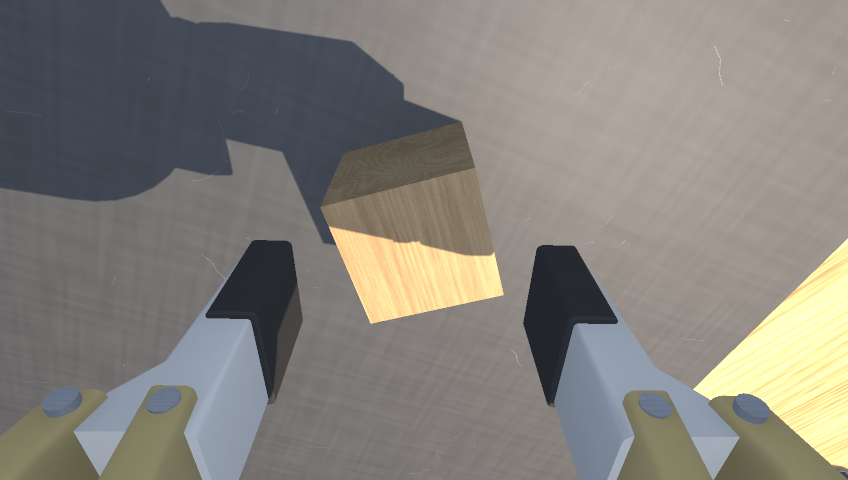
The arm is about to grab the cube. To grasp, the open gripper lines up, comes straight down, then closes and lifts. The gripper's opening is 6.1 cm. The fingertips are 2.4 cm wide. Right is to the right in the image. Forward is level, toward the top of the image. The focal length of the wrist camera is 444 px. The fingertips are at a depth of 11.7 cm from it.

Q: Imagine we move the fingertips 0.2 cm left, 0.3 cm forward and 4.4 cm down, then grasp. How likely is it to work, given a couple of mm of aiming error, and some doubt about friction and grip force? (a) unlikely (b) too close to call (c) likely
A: c

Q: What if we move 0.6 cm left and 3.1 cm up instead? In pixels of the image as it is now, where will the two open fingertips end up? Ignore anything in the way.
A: (231, 373) and (530, 377)

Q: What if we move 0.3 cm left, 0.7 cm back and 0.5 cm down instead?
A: (296, 292) and (513, 296)

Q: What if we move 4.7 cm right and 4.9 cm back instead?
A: (468, 407) and (656, 409)

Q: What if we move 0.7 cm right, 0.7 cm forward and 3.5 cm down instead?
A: (342, 203) and (530, 206)

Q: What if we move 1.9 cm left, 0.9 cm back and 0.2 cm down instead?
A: (234, 305) and (454, 308)

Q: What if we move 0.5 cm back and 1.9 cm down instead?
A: (315, 261) and (514, 264)
